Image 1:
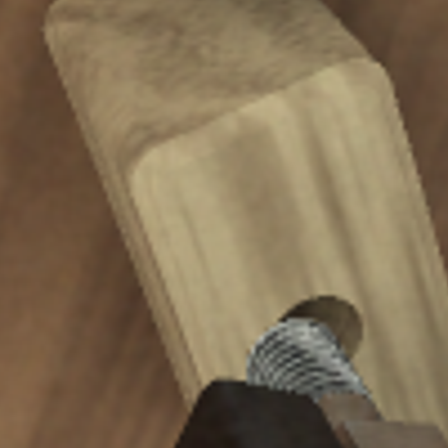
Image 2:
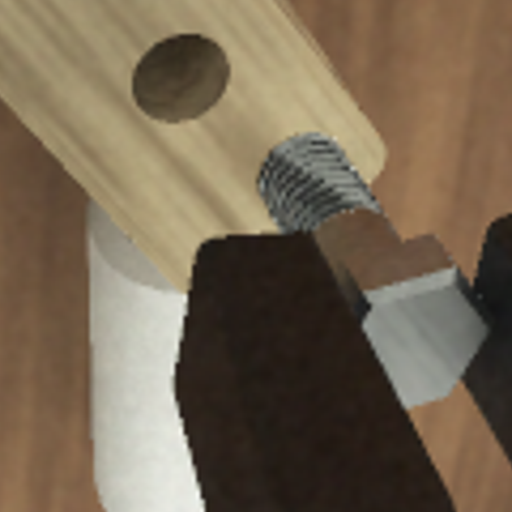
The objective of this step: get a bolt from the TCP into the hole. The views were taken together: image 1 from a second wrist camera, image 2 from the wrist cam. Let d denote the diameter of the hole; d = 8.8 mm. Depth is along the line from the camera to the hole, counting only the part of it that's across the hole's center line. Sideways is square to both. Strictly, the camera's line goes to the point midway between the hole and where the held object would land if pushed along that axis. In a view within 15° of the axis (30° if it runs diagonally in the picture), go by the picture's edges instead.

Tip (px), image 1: [290, 359]
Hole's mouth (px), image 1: [315, 340]
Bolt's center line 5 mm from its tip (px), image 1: [308, 391]
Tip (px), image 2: [299, 170]
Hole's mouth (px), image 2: [181, 78]
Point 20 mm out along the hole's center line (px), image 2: [244, 203]
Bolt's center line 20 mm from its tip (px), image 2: [387, 313]
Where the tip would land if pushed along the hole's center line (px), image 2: [262, 106]
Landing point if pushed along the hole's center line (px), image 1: [251, 292]
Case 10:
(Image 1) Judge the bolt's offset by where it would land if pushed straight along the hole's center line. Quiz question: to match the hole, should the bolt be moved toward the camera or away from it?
Away from it
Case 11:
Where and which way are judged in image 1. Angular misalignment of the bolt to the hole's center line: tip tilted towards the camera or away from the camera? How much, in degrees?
Away, 2 deg
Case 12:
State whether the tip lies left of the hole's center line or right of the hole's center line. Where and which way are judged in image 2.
Right
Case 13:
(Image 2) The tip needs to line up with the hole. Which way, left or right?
Left
